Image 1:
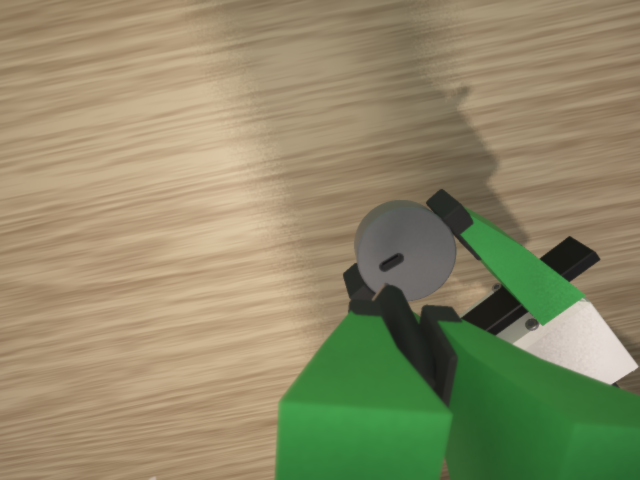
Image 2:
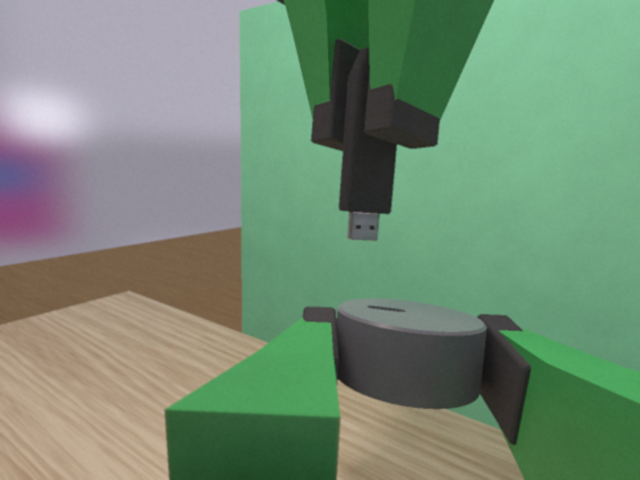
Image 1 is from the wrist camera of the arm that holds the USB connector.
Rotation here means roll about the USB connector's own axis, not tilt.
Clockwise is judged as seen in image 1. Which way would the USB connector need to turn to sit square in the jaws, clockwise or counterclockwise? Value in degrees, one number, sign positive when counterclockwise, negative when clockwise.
27
